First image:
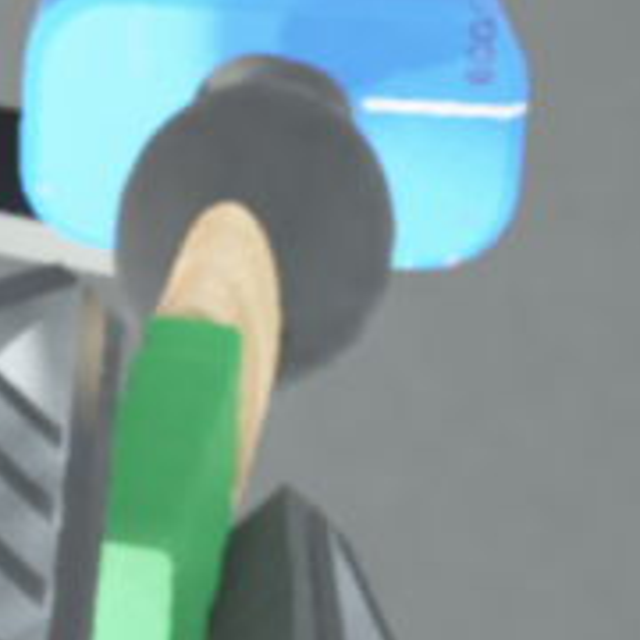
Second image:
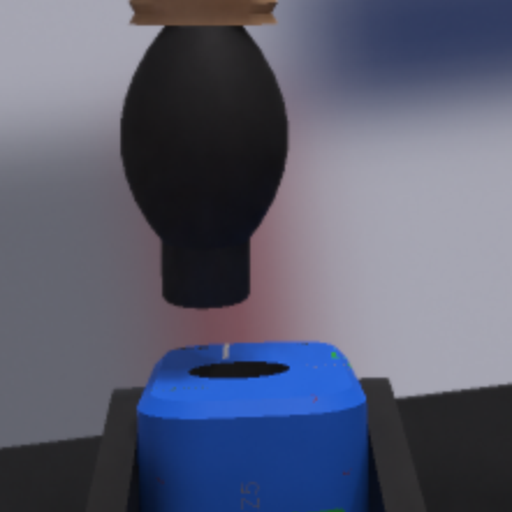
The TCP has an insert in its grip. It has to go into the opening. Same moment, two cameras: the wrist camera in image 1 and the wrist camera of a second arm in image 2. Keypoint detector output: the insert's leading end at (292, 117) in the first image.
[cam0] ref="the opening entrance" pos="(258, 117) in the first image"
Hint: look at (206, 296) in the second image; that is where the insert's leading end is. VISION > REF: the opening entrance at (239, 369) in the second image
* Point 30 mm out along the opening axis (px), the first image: (267, 308)
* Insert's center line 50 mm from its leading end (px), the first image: (152, 544)
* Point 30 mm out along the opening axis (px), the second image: (231, 95)
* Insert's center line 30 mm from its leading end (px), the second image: (203, 27)
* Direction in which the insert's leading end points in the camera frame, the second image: [0.00, 0.99, 0.12]
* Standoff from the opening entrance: 8 mm
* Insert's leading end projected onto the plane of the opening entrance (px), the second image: (207, 367)
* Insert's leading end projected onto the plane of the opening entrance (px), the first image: (288, 78)
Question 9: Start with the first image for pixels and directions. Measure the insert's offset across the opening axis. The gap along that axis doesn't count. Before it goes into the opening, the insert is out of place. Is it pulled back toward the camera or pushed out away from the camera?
Pulled back
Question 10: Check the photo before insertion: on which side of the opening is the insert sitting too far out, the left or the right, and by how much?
The right, 3 mm
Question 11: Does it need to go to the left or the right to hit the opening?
left
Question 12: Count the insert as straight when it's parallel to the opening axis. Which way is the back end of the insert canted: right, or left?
It's canted left.
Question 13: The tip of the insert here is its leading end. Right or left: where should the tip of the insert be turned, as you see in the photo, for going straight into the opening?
left
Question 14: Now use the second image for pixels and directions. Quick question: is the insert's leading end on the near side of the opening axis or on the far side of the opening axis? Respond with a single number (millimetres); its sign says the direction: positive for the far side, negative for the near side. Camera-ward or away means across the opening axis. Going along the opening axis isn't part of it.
2
